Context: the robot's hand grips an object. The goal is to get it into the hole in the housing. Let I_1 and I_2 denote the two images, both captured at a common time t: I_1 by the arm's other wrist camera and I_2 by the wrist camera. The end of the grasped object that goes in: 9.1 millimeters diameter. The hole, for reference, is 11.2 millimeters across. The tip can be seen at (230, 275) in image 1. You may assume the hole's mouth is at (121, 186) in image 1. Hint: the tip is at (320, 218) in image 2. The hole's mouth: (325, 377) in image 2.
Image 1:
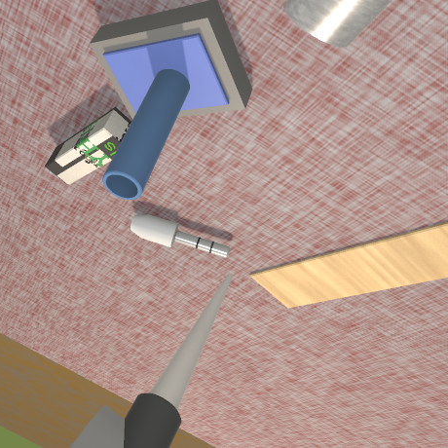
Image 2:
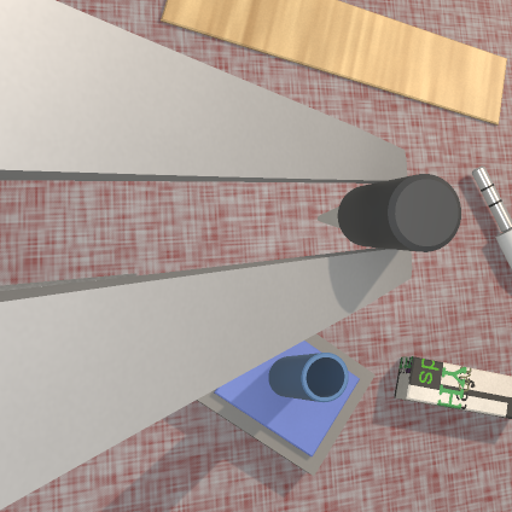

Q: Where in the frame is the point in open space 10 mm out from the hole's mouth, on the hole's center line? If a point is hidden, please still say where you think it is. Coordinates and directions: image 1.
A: (110, 209)
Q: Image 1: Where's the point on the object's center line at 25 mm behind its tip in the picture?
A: (198, 334)
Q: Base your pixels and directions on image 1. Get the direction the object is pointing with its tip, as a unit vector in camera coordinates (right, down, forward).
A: [0.48, -0.61, 0.64]
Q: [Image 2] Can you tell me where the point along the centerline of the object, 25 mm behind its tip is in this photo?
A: (340, 217)
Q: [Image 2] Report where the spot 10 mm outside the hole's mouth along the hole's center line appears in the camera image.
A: (334, 377)
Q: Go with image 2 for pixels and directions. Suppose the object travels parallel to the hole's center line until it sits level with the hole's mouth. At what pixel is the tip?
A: (313, 224)
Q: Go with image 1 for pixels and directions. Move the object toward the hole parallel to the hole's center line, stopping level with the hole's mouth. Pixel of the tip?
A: (236, 253)
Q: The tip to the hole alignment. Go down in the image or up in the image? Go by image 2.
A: down
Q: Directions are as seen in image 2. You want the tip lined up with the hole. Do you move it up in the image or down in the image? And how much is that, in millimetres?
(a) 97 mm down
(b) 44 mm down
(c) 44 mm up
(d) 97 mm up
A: b
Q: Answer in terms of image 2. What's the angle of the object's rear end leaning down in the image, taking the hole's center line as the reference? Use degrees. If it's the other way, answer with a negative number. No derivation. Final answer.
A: 10.5
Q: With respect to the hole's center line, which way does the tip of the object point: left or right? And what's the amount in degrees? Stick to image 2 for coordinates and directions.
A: 1.5° right
